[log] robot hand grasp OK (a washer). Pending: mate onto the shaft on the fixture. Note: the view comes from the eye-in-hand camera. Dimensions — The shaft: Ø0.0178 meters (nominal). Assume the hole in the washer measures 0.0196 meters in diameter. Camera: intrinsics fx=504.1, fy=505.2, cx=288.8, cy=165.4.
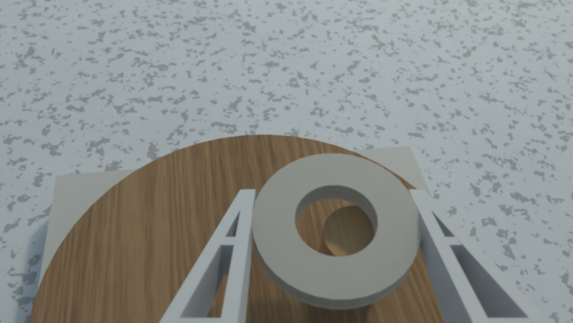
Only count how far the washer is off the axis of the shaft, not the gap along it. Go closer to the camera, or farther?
Farther.
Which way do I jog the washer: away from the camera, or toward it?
away
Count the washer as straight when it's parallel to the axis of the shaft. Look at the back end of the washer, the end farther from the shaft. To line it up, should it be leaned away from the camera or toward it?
Away
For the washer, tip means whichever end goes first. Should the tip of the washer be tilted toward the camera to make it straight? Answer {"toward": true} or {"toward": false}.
{"toward": true}
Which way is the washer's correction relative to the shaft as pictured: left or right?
Right
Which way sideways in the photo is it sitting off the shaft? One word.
left
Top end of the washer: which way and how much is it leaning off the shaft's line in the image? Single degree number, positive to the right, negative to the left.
-3°
